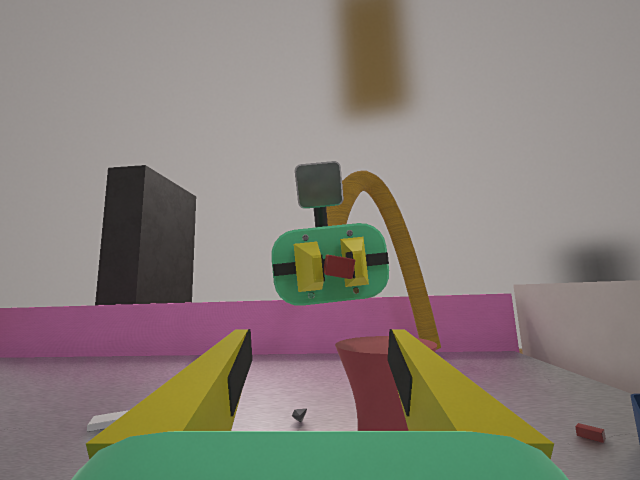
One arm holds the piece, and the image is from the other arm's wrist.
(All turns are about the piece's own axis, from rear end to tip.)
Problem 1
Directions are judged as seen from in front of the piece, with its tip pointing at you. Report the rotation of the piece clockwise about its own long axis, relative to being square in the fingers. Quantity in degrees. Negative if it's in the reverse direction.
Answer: 16
